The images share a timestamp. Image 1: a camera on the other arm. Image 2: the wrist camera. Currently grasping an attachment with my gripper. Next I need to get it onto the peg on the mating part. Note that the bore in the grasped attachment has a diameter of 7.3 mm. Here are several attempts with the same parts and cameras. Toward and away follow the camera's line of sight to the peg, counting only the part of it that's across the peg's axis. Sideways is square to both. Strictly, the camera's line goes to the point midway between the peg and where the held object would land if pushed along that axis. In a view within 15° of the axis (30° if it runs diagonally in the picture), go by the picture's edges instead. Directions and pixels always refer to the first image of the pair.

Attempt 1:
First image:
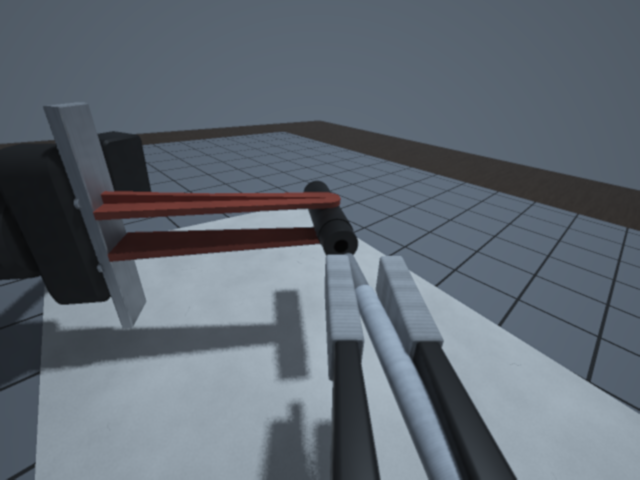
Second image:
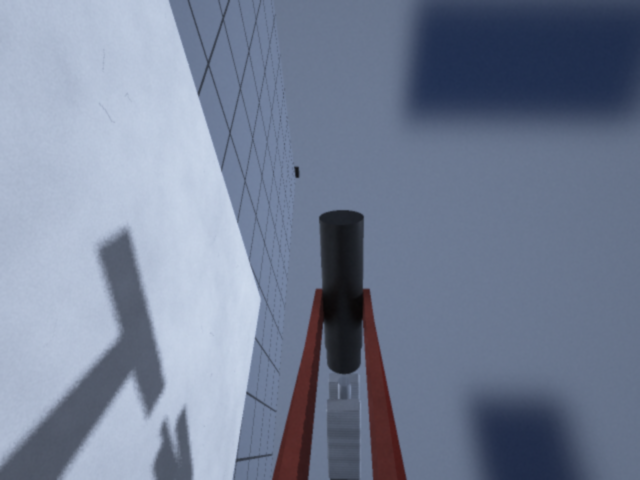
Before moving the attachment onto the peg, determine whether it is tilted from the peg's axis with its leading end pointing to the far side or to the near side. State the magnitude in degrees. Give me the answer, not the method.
0°

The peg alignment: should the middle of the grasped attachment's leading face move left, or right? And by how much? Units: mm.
0 mm

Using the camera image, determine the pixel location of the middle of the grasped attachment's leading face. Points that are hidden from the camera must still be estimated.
(341, 246)

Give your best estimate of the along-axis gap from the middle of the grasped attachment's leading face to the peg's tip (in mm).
13 mm

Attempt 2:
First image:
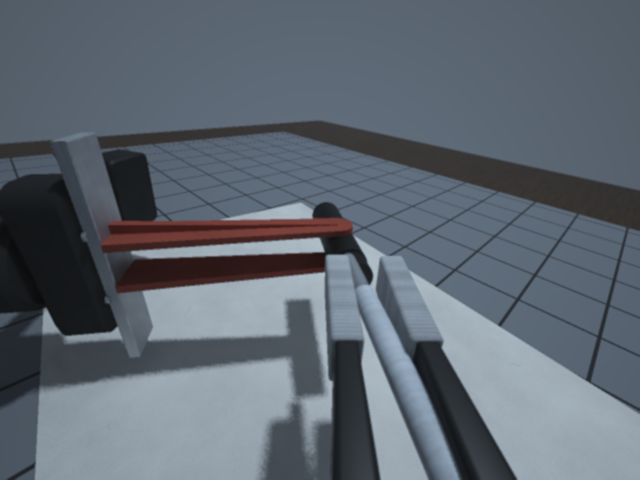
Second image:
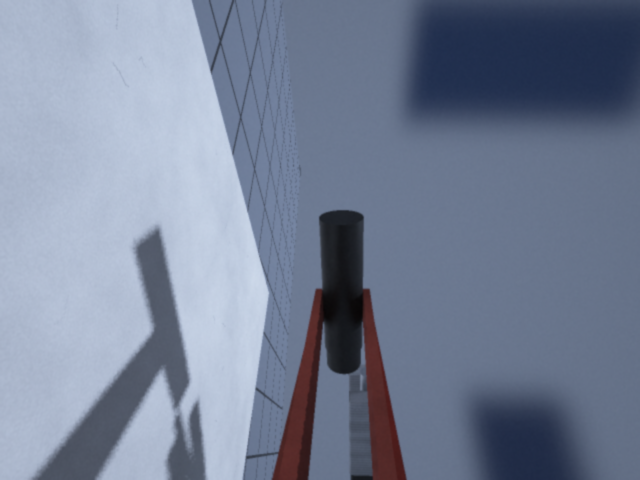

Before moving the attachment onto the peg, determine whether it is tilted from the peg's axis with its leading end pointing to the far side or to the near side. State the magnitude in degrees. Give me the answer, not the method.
0°

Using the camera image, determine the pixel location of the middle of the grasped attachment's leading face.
(355, 279)

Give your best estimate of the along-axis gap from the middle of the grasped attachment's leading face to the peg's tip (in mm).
1 mm
